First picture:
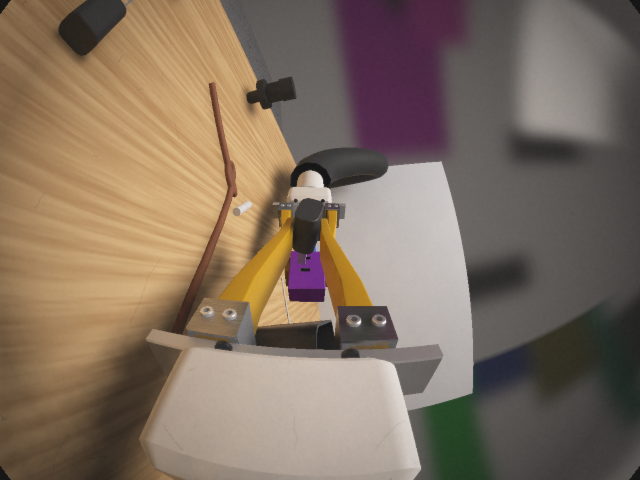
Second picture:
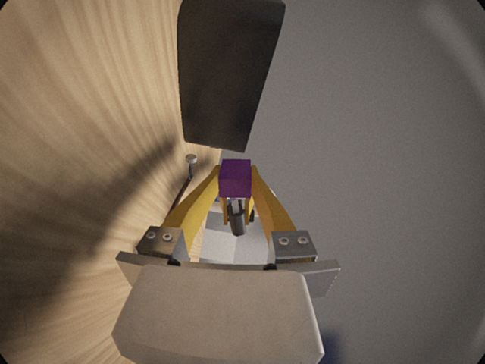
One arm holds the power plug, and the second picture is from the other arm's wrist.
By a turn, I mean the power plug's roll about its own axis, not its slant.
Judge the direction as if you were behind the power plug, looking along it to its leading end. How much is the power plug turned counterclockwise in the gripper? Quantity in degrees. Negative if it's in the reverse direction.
-14

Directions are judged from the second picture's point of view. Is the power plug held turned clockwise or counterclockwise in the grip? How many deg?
14 degrees counterclockwise

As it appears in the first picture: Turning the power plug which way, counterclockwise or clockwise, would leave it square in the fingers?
counterclockwise

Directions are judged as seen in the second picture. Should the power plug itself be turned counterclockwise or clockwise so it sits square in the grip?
clockwise

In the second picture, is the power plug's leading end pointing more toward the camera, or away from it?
toward

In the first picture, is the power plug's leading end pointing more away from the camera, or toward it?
away
